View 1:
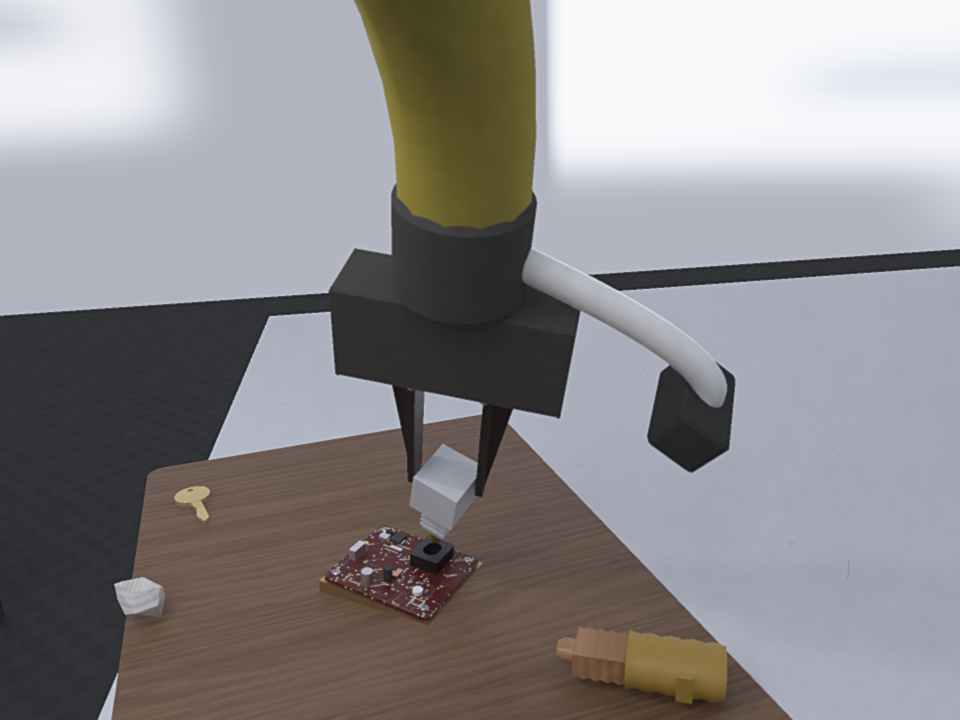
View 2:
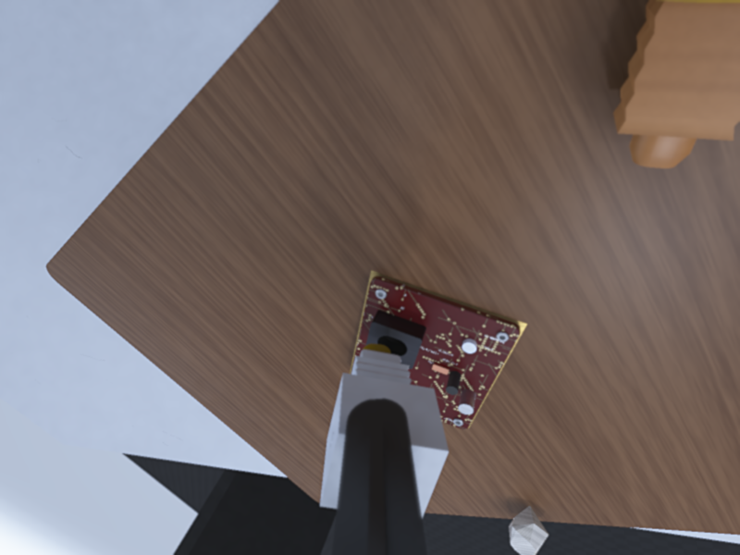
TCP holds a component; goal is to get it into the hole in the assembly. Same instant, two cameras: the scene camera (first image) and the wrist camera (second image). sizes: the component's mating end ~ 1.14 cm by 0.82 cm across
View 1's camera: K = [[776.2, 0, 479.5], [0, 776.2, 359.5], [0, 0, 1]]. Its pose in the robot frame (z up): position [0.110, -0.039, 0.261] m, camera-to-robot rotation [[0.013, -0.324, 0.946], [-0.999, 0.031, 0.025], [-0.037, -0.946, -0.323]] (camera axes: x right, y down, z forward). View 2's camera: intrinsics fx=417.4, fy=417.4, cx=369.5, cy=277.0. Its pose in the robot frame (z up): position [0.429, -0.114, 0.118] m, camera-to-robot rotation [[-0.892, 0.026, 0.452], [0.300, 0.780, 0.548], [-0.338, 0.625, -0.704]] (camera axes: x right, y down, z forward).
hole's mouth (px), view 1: (432, 548)
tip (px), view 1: (437, 535)
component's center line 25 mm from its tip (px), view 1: (442, 510)
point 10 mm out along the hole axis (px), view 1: (432, 534)
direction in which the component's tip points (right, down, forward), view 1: [-0.15, 0.71, 0.68]
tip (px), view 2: (376, 352)
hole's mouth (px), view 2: (392, 346)
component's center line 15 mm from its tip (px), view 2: (377, 375)
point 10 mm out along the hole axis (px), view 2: (384, 363)
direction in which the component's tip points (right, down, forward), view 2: [-0.01, -0.40, 0.92]
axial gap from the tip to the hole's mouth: 0.006 m
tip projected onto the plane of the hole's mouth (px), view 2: (381, 341)
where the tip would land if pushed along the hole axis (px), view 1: (436, 544)
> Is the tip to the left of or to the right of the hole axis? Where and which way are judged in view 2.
left
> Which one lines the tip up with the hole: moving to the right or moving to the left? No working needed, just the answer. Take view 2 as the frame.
right
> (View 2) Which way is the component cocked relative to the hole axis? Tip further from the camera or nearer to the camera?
further
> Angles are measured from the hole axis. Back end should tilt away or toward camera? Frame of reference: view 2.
away
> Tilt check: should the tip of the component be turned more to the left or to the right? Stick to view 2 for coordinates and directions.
right
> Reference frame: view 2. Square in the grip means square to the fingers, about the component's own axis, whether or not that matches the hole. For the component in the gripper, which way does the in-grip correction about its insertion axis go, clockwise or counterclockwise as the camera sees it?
counterclockwise
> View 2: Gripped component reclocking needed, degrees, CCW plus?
+18°
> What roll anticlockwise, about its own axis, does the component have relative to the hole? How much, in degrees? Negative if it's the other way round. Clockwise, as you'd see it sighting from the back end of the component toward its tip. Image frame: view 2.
-1
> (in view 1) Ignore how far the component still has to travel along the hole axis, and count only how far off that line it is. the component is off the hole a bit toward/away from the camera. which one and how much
away, 4 mm
